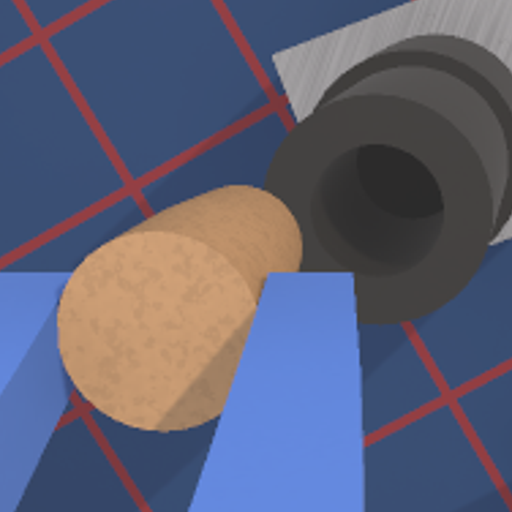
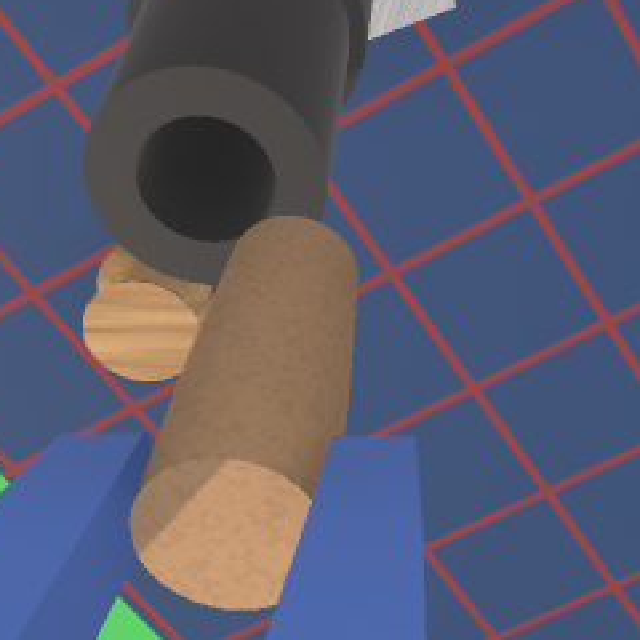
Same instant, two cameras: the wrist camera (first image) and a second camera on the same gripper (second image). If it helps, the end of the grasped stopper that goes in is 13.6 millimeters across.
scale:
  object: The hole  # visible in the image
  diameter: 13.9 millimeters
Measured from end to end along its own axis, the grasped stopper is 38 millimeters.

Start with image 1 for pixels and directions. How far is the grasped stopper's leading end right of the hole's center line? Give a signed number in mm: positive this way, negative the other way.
-11
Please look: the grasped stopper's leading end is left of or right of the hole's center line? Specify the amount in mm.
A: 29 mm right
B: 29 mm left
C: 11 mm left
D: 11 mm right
C
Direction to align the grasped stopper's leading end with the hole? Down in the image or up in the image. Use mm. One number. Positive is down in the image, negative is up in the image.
0
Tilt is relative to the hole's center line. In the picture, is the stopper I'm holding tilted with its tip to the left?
Yes
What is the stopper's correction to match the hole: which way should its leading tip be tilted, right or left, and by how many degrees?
Right, 2.5 degrees
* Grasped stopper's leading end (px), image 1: (240, 246)
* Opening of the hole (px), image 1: (377, 211)
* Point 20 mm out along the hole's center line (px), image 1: (351, 245)
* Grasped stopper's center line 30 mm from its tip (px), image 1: (179, 311)
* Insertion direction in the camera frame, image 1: [0.04, -0.24, 0.97]
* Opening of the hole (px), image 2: (206, 180)
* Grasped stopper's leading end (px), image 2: (295, 271)
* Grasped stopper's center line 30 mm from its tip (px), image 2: (244, 473)
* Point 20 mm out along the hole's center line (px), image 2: (177, 281)
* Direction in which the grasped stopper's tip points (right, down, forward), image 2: [0.00, -0.63, 0.78]
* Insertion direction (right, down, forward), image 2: [-0.04, -0.61, 0.79]
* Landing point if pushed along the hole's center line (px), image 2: (311, 176)
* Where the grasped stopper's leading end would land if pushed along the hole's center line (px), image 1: (276, 213)
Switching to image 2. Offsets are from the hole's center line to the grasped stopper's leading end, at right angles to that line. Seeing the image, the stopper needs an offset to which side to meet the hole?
The left
